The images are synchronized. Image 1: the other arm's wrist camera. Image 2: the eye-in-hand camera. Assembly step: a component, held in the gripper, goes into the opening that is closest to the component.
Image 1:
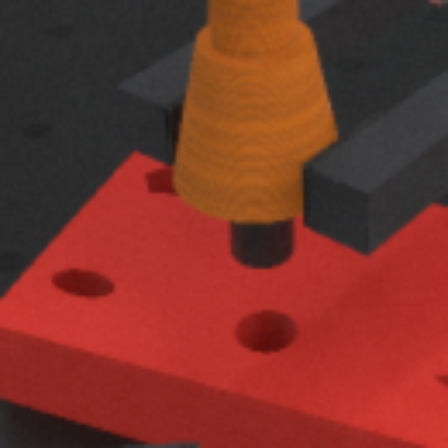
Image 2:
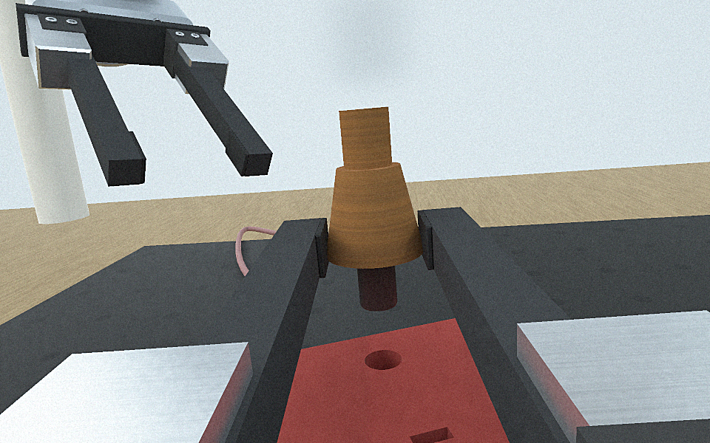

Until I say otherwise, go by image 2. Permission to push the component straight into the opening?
Yes. It's lined up and straight, so push it straight in.
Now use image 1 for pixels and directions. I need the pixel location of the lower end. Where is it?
(262, 249)
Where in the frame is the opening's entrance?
(266, 331)
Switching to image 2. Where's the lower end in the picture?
(378, 303)
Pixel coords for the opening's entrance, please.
(383, 359)
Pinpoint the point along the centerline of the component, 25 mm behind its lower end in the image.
(372, 216)
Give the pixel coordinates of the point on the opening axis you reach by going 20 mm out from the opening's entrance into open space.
(378, 294)
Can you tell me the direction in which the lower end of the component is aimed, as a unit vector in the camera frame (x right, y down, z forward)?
[0.08, 0.97, 0.24]
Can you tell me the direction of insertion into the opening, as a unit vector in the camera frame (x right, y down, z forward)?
[0.08, 0.97, 0.24]
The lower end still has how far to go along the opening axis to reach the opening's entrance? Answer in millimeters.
17.3 mm
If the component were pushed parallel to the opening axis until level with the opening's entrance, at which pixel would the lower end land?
(383, 359)
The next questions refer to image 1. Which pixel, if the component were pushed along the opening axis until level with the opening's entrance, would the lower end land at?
(266, 331)
